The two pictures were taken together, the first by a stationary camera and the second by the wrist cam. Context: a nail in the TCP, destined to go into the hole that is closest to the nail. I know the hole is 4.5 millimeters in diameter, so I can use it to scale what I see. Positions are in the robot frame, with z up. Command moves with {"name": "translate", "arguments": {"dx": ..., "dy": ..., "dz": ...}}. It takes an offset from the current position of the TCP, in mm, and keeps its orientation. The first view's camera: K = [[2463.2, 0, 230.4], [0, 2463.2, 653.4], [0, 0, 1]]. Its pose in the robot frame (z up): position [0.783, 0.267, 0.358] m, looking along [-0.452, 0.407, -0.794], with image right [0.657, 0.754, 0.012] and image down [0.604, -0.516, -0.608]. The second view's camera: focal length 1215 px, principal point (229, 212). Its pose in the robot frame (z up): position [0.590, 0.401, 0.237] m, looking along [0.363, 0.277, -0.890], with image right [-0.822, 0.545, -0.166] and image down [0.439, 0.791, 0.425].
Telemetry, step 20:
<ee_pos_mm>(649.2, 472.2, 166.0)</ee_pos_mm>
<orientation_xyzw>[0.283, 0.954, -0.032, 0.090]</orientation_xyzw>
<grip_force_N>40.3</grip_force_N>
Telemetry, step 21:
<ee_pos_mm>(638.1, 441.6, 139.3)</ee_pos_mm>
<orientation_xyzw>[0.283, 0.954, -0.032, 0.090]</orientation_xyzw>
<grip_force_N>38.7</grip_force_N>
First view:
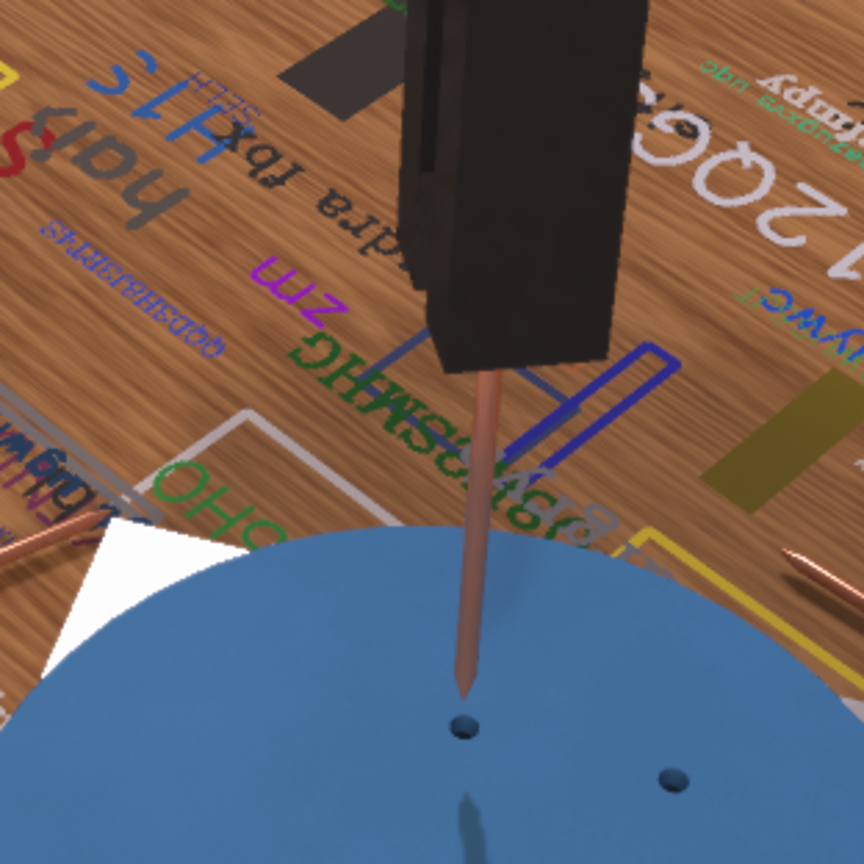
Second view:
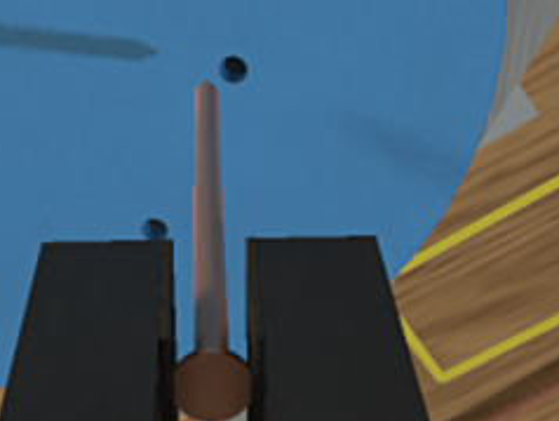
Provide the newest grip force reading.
38.7 N
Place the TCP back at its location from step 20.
{"name": "translate", "arguments": {"dx": 11.1, "dy": 30.6, "dz": 26.7}}
